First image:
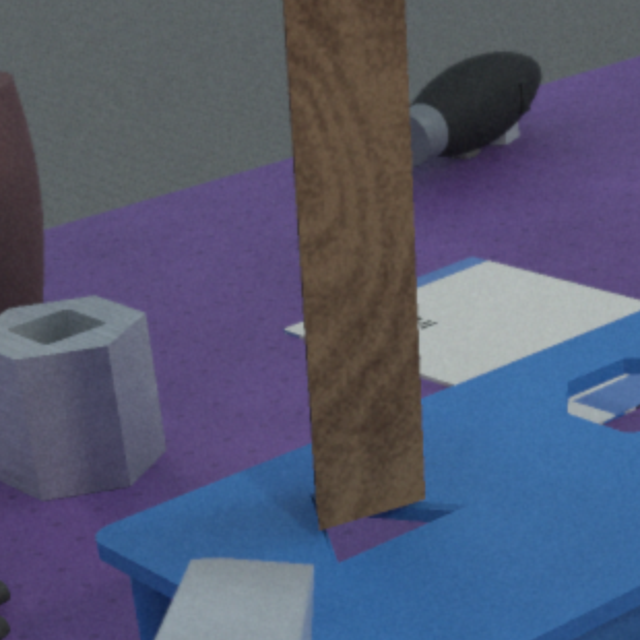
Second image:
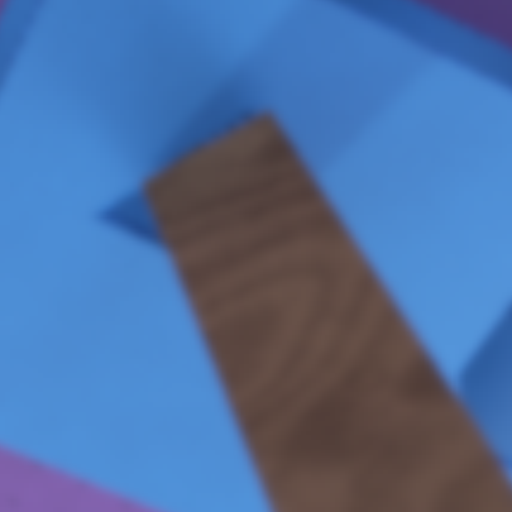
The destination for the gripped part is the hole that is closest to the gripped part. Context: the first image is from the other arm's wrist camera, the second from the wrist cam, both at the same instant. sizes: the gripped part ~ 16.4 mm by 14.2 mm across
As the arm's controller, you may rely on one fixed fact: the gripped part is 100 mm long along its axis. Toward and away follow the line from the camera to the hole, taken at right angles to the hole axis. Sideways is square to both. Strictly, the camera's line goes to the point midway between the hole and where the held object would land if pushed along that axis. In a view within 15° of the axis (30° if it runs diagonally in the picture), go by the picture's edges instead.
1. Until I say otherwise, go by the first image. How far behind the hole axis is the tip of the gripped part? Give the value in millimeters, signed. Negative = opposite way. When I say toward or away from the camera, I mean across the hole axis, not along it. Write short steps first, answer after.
The first image: tip at (353,504), hole at (370,520)
The second image: tip at (220,180), hole at (198,206)
Let g be the gap along the axis, d the offset away from the first image's camera, and s the offset to the right in the first image
s ≈ -2.1 mm
In the first image it looks 2.3 mm out along the axis: 0.9 g + 0.43 d = 2.3
In the second image it looks 3.2 mm across the axis (right is positive): 0.99 d + 0.13 s = 3.2
Solving: g = 0.9 mm, d = 3.5 mm
Answer: 3.5

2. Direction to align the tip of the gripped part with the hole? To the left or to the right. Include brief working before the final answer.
Tip at (353,504), hole at (370,520)
Gap along the axis ≈ 0.9 mm
Pushed straight in, it lands at (353,510)
Its miss has a component of 15.9 px to the left
Scale that way ≈ 7.7 px/mm
Offset = 15.9 / 7.7 = 2.1 mm
Answer: right

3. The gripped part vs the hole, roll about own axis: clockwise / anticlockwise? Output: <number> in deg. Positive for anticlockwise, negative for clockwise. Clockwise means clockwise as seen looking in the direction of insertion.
-6

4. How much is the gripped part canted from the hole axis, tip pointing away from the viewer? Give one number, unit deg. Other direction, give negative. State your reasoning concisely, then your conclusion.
If it were straight, the gripped part would be seen about 65° from end-on
It's seen about 68° from end-on
Its back end leans 68 - 65 = 3° away from the viewer, so its tip points toward the viewer
Answer: -3

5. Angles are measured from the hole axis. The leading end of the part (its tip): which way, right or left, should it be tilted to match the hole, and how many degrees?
Right, 3°
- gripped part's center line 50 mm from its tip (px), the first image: (330,115)
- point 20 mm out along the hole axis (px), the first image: (355,375)
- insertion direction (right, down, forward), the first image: [0.09, 0.86, 0.50]
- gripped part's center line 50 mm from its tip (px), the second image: (323,380)
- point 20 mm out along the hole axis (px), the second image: (218,274)
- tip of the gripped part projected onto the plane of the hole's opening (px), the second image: (219,177)

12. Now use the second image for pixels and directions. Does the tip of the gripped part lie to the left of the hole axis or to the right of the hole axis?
right

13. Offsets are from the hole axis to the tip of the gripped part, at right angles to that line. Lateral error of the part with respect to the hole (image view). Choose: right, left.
Right
